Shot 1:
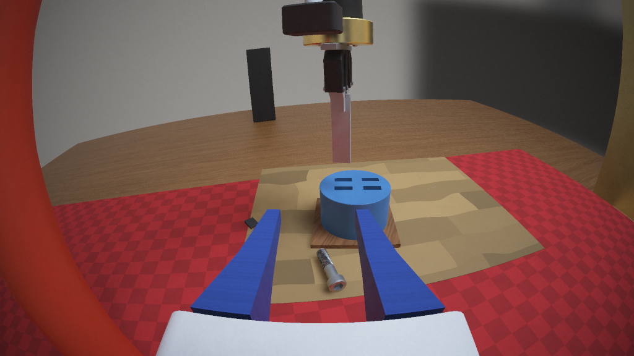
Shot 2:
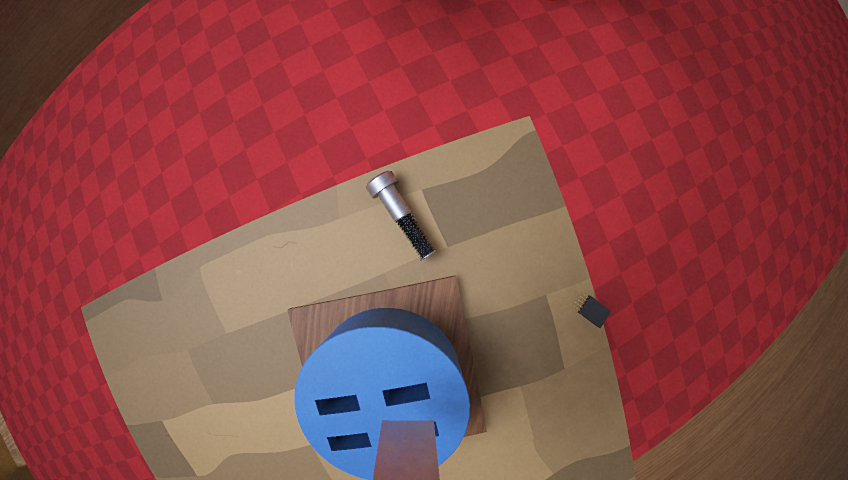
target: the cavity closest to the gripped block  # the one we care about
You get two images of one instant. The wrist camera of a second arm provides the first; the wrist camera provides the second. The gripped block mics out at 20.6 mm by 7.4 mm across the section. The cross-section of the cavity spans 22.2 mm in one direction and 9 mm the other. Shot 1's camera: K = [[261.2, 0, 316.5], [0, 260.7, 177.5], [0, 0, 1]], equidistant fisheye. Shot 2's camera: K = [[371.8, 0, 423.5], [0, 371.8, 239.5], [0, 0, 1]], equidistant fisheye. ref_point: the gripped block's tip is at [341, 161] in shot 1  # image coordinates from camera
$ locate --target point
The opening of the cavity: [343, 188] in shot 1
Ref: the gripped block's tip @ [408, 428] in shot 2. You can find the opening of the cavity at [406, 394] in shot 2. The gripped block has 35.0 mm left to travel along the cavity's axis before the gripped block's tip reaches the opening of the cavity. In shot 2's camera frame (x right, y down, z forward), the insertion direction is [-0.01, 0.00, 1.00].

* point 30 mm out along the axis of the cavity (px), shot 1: [343, 165]
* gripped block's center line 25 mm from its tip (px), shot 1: [341, 141]
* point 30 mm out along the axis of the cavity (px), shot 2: [403, 422]
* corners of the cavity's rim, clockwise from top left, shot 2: [382, 390], [426, 382], [430, 398], [386, 406]
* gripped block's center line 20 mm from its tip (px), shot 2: [407, 456]
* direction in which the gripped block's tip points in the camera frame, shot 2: [-0.02, -0.05, 1.00]
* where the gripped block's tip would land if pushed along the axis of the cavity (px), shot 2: [410, 394]
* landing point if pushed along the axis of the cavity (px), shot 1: [341, 188]
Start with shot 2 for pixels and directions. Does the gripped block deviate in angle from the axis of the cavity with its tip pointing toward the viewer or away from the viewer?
toward
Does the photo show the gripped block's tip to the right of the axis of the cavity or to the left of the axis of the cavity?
right
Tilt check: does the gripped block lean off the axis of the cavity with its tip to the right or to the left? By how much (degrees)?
1 deg left
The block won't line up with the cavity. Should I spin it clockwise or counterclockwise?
Spin it 12° counterclockwise.
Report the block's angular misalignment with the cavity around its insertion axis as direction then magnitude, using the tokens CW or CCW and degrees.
CW 12
